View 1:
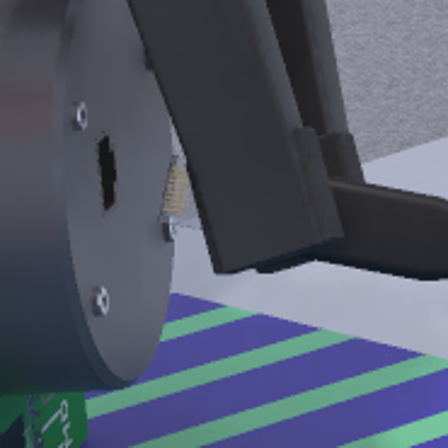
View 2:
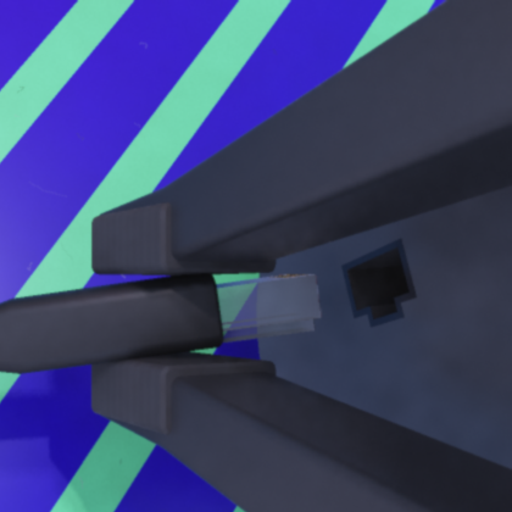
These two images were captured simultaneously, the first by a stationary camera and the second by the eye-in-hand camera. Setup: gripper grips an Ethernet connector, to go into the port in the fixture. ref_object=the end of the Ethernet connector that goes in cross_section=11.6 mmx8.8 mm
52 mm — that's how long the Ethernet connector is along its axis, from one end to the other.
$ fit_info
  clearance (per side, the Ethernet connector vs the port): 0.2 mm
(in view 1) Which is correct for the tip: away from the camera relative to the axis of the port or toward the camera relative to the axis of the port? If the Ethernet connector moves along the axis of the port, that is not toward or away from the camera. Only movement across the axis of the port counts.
away
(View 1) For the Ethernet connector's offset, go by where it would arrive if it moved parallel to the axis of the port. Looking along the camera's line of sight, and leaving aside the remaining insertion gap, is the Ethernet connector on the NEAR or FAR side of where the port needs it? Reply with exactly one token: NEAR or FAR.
FAR
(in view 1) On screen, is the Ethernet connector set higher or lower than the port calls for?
lower
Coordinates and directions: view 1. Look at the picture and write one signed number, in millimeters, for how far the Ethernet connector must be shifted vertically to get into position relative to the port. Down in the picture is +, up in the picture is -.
-3.2 mm
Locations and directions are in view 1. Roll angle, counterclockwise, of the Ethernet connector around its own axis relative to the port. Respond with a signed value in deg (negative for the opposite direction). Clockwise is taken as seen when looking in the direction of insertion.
-15
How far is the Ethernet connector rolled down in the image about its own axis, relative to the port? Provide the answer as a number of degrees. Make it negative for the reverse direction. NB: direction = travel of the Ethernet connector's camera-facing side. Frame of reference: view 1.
-15
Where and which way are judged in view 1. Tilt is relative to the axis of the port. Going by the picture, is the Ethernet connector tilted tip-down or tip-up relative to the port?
tip-up
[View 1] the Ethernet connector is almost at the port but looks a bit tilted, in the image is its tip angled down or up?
its tip is angled up.
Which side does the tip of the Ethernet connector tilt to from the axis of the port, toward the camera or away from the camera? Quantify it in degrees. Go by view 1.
4 degrees toward
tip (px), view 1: (168, 188)
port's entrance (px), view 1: (106, 173)
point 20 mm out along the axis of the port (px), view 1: (221, 166)
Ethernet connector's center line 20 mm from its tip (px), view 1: (282, 210)
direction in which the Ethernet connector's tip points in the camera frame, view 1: [-0.98, -0.18, 0.05]
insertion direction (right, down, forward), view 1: [-0.99, 0.07, 0.10]
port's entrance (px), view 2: (376, 280)
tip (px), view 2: (305, 294)
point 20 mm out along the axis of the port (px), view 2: (259, 289)
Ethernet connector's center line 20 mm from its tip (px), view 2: (178, 312)
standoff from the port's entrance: 10.2 mm
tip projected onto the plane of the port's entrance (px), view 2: (363, 290)
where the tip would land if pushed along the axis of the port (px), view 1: (109, 191)
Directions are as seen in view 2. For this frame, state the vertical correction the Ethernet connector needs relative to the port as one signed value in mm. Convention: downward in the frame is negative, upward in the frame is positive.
+1.4 mm
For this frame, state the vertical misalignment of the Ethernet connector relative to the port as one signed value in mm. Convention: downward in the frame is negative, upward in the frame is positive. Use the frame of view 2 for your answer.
-1.4 mm
